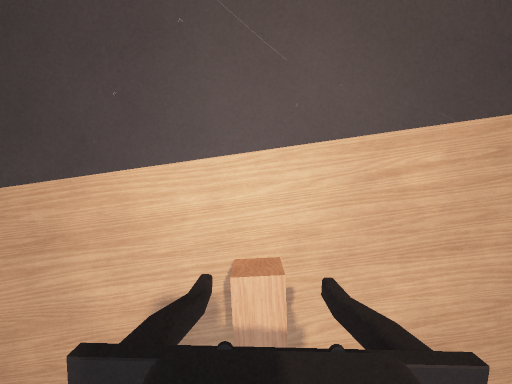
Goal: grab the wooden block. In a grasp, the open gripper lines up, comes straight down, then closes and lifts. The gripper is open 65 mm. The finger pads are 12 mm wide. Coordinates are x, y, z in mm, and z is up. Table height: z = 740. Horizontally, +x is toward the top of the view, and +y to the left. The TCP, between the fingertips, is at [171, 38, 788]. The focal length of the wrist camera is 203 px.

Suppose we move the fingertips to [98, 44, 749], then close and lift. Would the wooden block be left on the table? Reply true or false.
true

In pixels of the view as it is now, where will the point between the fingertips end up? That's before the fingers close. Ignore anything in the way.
[255, 343]

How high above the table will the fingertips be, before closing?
9 mm

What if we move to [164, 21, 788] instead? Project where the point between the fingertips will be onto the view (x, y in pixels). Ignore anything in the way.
[296, 297]

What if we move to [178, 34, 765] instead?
[270, 258]

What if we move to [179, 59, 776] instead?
[233, 263]

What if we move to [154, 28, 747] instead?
[275, 277]
